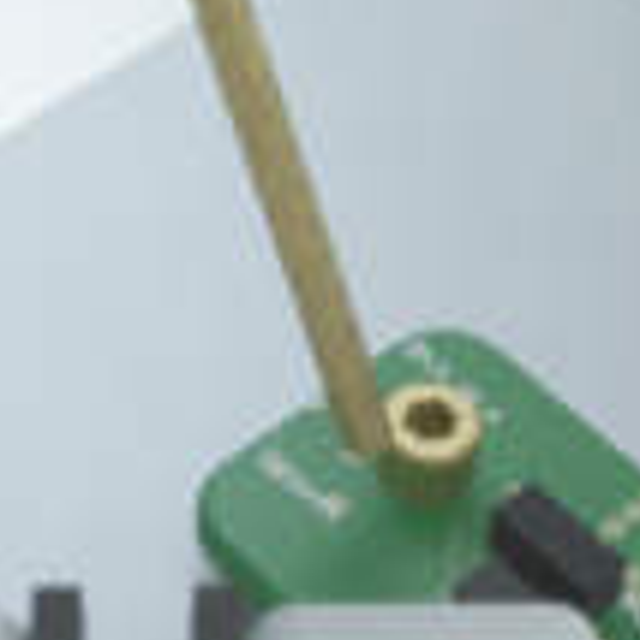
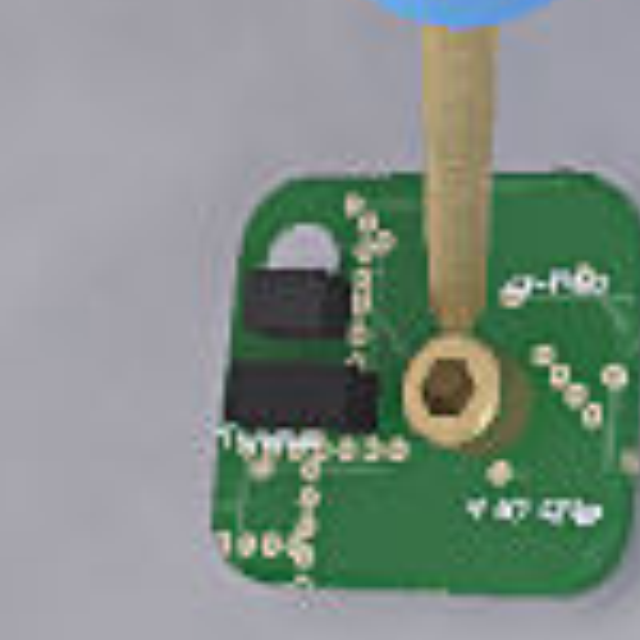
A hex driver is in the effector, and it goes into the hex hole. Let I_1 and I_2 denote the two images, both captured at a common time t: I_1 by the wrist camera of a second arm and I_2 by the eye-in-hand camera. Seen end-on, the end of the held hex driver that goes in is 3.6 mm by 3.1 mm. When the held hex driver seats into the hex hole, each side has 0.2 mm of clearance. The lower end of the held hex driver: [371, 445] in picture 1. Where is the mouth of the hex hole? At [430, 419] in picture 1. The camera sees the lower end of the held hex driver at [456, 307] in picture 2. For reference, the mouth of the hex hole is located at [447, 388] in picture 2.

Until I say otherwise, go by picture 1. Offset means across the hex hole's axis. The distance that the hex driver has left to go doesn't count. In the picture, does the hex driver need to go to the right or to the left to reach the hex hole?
It needs to go to the right.
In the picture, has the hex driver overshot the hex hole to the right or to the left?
It has overshot to the left.
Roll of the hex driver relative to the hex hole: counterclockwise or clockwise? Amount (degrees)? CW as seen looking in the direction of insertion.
Unclear from this view: probably between 6 degrees clockwise and 23 degrees counterclockwise. I'd look again from closer, or from another side.
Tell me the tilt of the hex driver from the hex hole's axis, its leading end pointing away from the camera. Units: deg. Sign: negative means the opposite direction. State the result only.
-17
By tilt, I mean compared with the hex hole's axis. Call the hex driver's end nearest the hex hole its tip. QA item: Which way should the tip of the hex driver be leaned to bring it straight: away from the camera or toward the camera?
The tip should be leaned 17° away from the camera.
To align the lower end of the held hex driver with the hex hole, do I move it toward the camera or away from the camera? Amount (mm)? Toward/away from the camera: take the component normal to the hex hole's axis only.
away, 3.4 mm
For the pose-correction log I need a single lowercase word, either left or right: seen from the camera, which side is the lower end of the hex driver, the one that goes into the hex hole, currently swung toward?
right
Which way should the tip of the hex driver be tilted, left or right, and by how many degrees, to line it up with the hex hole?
Left, 21 degrees
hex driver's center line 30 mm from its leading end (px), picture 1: [241, 63]
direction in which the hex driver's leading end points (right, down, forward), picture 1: [0.31, 0.78, 0.54]
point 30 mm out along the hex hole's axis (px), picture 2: [211, 294]
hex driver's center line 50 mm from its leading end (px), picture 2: [459, 99]
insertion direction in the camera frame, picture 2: [0.44, 0.37, 0.82]
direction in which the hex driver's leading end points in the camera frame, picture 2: [0.00, 0.40, 0.92]
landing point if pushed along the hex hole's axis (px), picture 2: [462, 309]
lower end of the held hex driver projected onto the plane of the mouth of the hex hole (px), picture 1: [370, 452]
